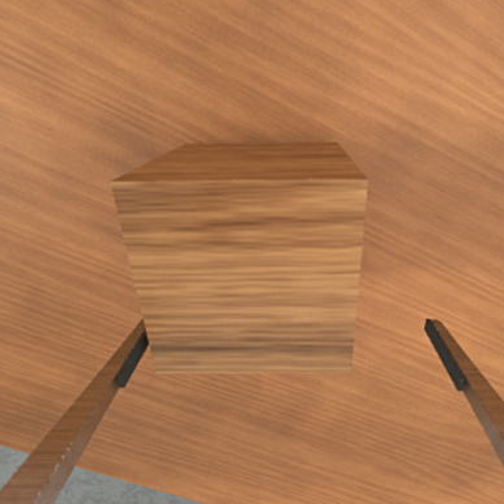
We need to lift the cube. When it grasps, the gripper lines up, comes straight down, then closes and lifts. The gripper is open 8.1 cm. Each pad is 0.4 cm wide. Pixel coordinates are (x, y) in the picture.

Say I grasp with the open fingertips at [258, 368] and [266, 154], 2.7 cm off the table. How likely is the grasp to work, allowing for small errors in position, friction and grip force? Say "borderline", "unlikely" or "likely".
borderline
